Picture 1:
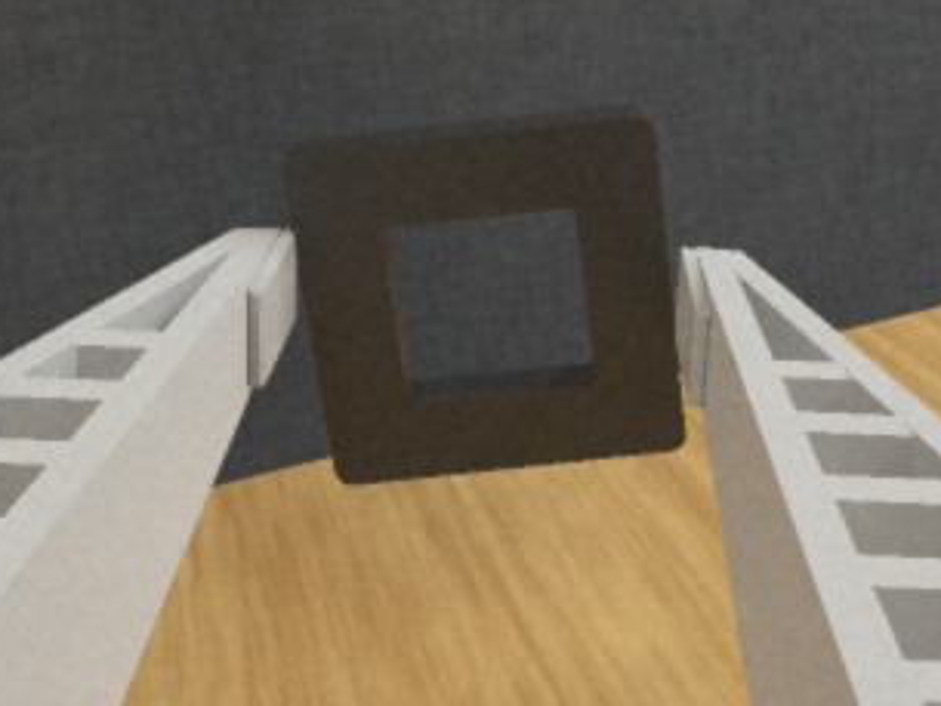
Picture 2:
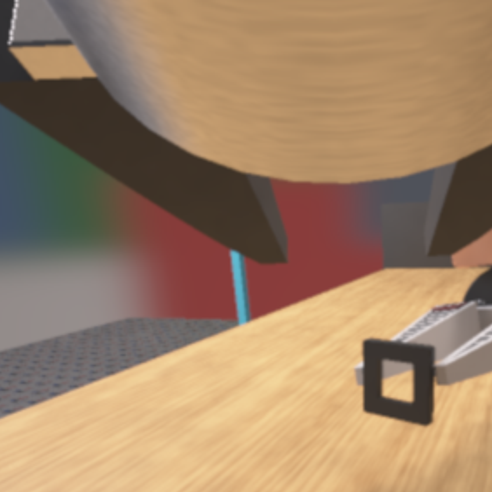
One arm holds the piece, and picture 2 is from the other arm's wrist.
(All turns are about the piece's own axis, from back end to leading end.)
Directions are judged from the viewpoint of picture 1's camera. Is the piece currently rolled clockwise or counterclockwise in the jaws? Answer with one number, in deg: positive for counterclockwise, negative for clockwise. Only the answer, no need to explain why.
+9
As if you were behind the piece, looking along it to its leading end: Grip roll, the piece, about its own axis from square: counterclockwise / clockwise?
counterclockwise
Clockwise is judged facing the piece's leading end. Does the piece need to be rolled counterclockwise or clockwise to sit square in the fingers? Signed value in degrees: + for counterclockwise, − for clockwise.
+9
